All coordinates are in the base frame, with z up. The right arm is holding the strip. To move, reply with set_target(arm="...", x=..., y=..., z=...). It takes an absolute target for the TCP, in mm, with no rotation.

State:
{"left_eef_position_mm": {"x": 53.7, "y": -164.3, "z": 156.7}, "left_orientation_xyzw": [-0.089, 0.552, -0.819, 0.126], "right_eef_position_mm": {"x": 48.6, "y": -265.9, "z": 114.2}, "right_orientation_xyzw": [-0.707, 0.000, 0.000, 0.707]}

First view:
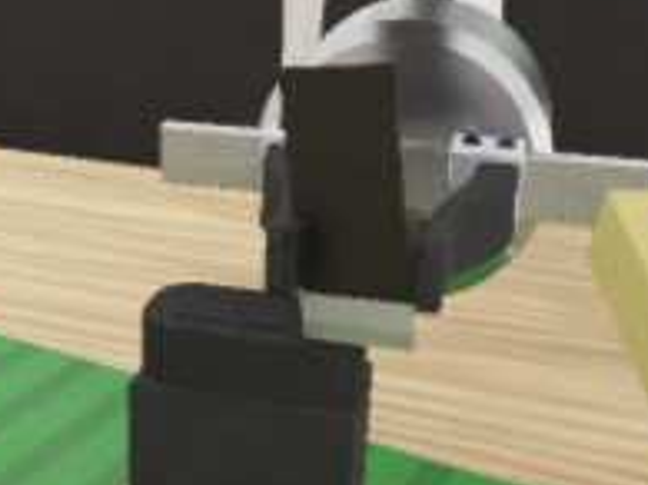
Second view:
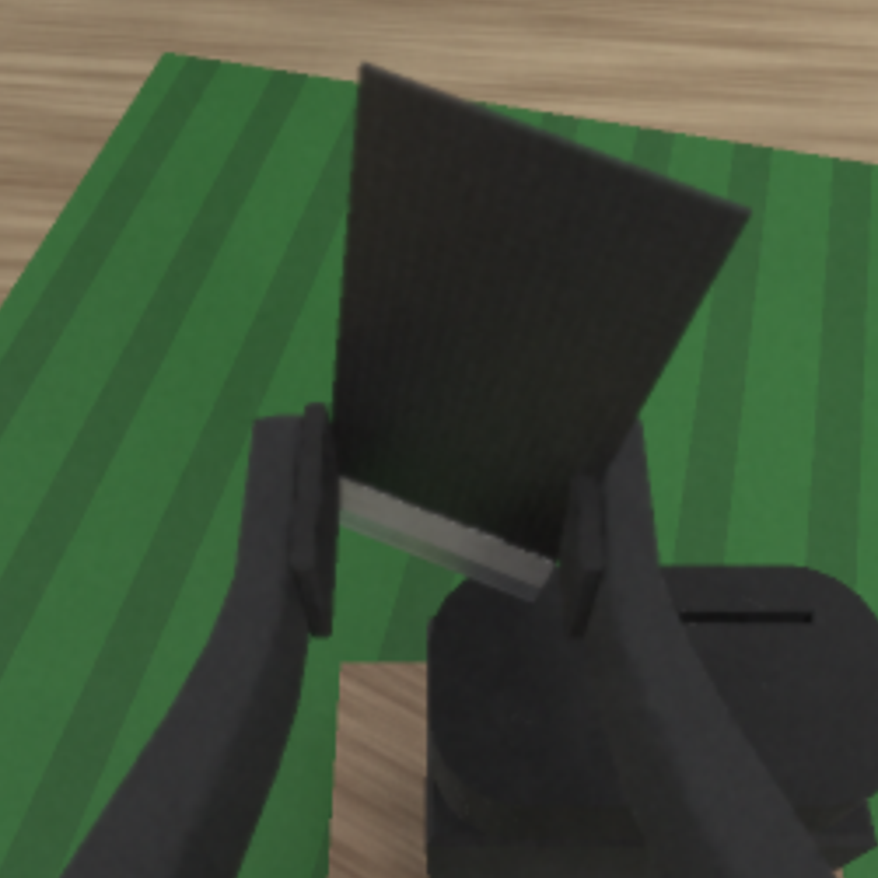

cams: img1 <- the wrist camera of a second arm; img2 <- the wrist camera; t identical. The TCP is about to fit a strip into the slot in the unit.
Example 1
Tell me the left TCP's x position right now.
53.7
